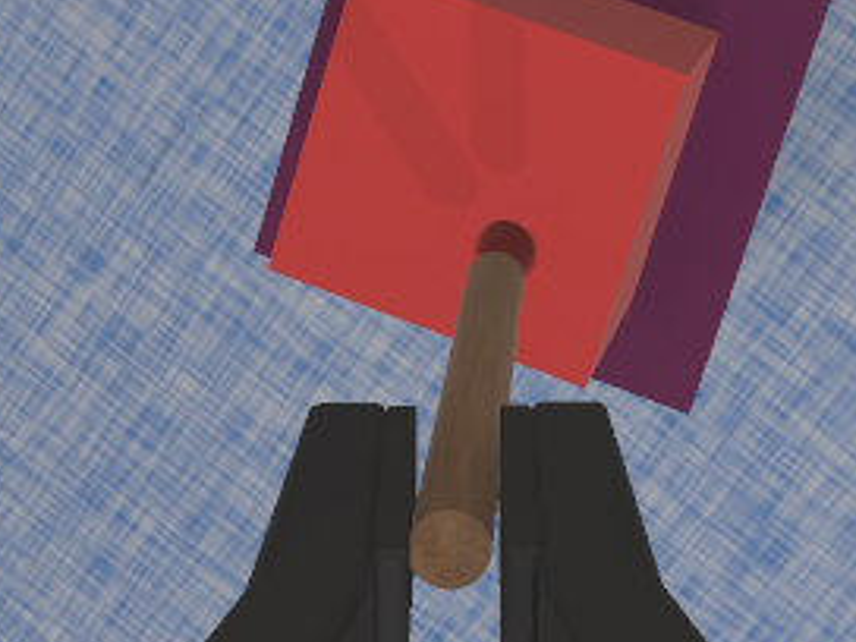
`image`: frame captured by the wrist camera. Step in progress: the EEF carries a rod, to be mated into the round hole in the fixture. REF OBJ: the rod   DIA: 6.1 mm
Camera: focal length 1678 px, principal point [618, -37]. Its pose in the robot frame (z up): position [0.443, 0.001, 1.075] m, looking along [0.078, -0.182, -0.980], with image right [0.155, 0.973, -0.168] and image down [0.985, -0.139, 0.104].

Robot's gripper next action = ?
Tilt the rod's rear end 11° left and 2° up in the image, pivoting on its tip. Shift the rod 0.7 mm left and 1.1 mm up in the image. Then slide it straight in.

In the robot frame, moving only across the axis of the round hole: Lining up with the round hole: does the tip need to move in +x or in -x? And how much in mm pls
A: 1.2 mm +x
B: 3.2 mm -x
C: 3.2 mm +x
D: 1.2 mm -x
D

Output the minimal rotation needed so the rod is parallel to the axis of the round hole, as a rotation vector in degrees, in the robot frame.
[10, -4, 0]

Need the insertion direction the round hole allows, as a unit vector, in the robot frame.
[0.00, 0.00, -1.00]

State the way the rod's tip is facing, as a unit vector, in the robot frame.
[-0.07, -0.18, -0.98]

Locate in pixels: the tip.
[495, 279]

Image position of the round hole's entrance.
[504, 250]

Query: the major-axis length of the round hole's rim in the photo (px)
59 px

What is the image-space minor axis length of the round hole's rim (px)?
56 px

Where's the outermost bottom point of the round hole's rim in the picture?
[504, 279]

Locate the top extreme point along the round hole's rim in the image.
[504, 221]

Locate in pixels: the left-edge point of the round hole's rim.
[475, 249]

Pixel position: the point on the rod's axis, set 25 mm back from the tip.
[479, 370]

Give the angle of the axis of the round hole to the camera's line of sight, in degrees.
21°

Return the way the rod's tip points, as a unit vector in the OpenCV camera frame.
[-0.02, -0.14, 0.99]

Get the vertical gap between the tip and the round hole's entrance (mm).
7.2 mm

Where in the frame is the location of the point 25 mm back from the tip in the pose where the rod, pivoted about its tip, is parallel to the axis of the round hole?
[429, 358]

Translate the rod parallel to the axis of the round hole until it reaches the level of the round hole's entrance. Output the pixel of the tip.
[511, 260]
